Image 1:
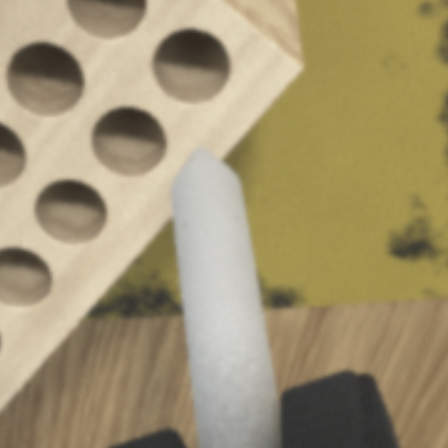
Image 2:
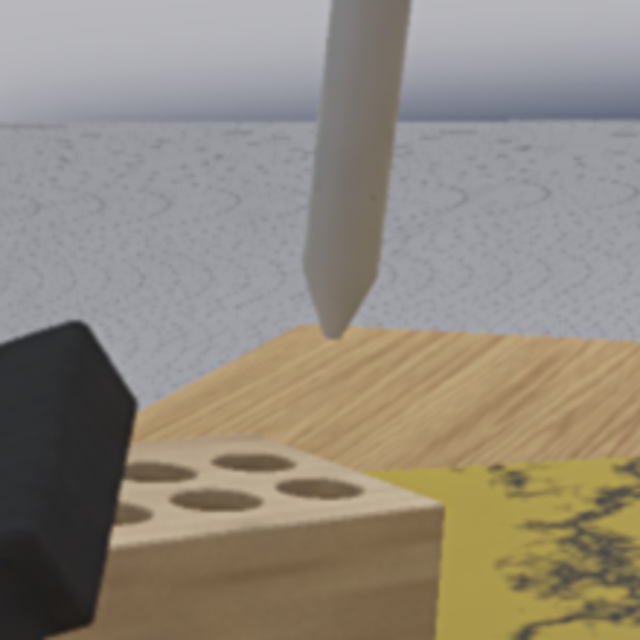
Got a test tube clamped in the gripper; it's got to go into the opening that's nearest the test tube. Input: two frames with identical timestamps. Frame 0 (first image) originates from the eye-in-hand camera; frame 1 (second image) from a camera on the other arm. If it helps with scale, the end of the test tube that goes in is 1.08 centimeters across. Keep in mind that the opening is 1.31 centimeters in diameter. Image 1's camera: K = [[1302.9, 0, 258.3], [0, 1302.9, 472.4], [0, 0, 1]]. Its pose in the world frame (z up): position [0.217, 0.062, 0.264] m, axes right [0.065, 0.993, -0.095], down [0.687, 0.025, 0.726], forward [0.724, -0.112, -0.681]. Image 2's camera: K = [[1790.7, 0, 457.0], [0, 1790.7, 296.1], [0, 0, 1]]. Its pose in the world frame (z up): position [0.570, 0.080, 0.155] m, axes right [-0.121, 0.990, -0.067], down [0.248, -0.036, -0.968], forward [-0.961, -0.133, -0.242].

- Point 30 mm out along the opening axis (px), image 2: (332, 284)
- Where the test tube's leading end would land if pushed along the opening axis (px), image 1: (202, 94)
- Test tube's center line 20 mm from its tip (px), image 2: (348, 201)
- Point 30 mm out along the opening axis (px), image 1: (187, 144)

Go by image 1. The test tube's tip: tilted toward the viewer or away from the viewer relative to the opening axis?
Toward

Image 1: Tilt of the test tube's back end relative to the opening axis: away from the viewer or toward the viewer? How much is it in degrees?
10 degrees away
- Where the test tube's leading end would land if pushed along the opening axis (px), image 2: (322, 496)
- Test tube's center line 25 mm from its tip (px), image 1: (215, 256)
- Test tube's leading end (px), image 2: (332, 336)

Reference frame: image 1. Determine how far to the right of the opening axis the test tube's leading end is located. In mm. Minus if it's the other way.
2.0
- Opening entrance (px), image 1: (191, 68)

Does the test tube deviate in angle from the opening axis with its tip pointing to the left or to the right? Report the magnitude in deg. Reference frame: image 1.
6 degrees left

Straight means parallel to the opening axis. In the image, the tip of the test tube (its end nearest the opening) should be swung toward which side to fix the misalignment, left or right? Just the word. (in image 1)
right

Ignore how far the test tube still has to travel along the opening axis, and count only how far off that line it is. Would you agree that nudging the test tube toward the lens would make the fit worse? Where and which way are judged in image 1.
No

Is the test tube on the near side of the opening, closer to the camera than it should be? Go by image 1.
No
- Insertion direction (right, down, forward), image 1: [-0.02, -0.63, 0.78]
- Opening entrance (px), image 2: (318, 488)
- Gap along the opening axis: 23.2 mm
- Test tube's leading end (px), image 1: (200, 154)
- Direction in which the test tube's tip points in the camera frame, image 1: [-0.11, -0.75, 0.65]

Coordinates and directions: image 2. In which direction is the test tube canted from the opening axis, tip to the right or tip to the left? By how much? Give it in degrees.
3 degrees left

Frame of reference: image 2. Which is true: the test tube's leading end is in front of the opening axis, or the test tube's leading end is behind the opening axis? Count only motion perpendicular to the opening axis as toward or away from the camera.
In front

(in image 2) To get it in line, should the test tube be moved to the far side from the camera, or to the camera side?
To the far side from the camera, 5.0 mm.
